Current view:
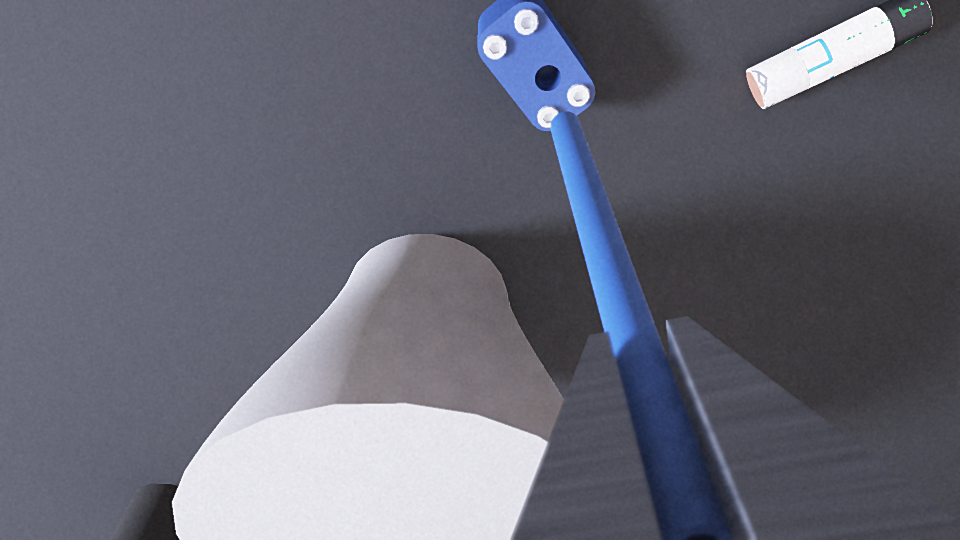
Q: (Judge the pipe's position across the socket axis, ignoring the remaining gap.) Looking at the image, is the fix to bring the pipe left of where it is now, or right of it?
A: The fix is to bring it left.

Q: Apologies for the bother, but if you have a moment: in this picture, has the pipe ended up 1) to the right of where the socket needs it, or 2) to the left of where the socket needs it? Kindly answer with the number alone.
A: 1

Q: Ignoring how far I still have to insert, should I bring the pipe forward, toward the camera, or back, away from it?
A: I should bring it back.
